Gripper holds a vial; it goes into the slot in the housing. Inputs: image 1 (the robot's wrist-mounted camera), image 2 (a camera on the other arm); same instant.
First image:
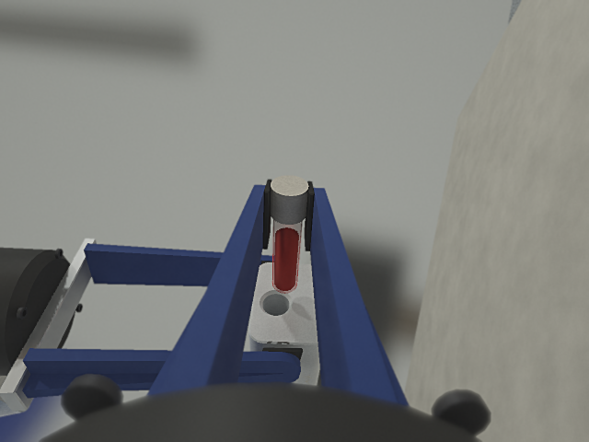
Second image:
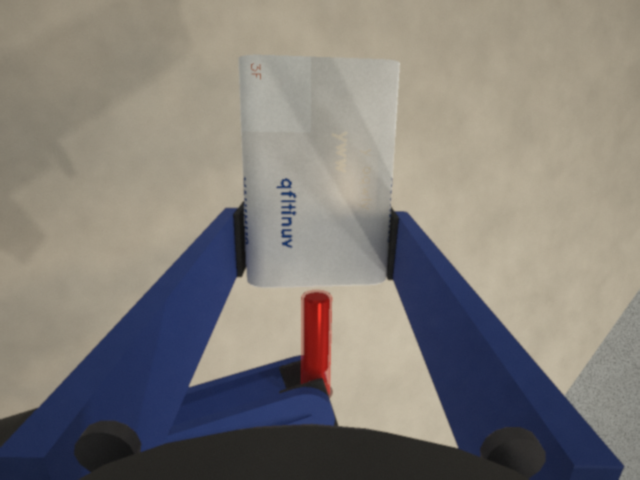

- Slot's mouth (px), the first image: [276, 302]
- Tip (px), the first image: [284, 284]
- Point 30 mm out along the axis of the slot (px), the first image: [277, 259]
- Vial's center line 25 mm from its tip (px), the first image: [286, 246]
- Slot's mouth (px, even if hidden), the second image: [308, 275]
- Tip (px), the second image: [316, 294]
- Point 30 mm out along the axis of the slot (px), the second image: [308, 347]
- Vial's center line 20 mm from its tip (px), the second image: [316, 340]
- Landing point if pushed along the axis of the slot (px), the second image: [317, 271]
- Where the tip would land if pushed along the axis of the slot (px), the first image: [284, 297]
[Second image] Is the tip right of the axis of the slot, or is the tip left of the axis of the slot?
Right
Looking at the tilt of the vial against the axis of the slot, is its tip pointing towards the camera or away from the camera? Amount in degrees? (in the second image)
0 deg
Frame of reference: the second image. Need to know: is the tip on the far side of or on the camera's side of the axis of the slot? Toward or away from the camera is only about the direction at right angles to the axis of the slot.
Far side
